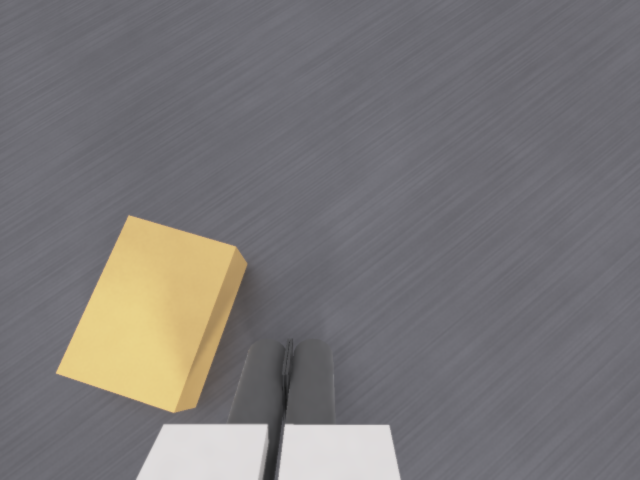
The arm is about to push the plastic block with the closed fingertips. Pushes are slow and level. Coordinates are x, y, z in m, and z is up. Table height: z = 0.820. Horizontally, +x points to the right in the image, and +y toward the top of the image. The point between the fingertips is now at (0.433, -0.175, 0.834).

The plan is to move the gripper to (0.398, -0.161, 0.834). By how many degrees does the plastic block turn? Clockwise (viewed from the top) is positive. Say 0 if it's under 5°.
0
